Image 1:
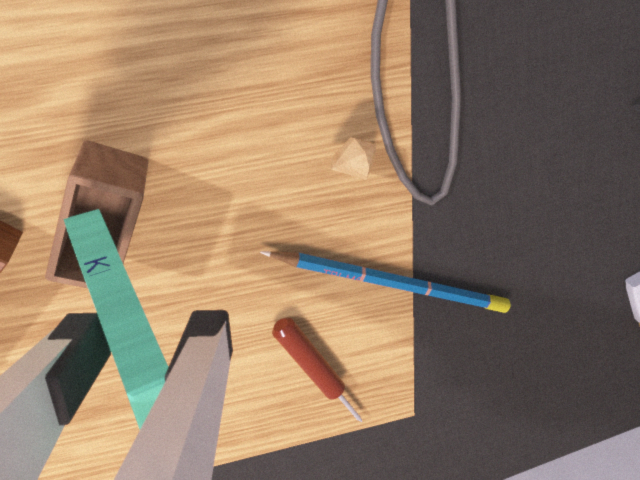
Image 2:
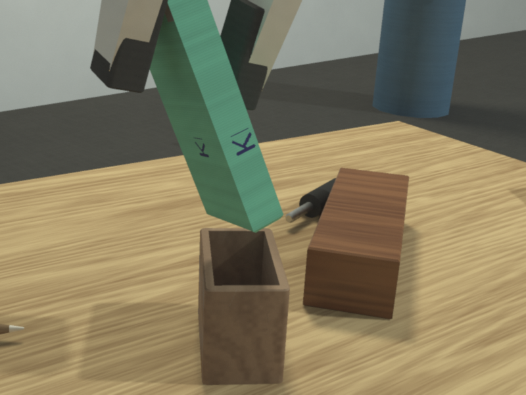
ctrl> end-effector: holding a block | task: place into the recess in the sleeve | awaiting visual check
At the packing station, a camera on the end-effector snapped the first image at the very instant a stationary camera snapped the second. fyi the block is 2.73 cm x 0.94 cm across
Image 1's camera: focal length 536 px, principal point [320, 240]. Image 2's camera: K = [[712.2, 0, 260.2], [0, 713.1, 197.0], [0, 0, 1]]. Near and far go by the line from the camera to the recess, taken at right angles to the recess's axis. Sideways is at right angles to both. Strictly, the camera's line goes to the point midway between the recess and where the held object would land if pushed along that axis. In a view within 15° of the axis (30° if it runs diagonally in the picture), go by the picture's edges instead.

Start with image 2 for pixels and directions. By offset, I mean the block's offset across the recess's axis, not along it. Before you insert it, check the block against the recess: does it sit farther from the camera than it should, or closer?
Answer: Closer

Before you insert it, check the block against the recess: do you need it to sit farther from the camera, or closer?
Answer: Farther

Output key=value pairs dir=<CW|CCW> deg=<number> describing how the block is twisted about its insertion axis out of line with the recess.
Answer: dir=CCW deg=25

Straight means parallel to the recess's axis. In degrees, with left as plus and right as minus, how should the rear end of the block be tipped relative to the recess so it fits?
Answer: -22°
